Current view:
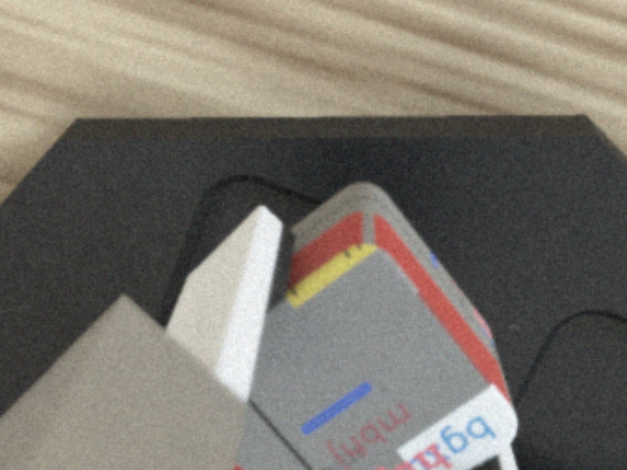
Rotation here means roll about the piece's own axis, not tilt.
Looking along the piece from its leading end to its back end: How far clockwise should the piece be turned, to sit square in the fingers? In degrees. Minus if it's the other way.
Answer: 8

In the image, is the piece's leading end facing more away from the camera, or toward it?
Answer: Away
